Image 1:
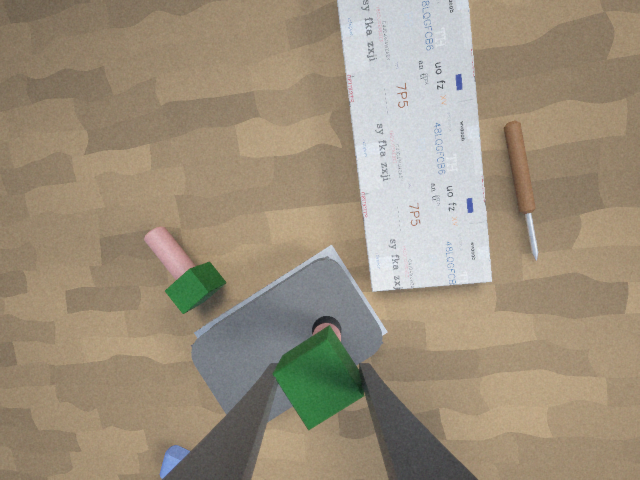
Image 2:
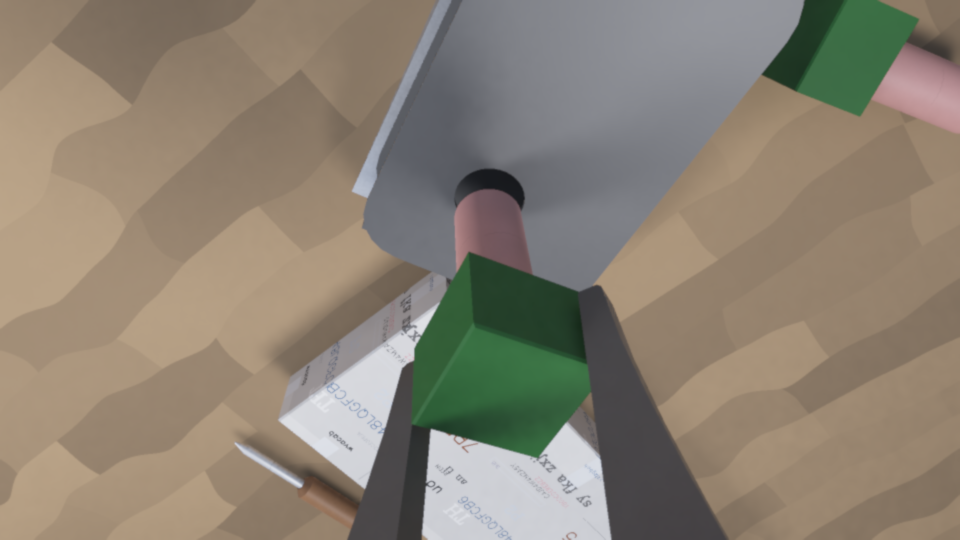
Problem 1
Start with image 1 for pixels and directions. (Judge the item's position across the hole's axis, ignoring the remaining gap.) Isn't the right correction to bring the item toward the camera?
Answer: Yes

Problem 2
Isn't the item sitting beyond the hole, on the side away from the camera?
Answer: Yes

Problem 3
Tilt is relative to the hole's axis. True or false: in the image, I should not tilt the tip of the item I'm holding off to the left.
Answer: False

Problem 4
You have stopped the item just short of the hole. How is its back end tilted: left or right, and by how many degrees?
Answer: Left, 4.7°
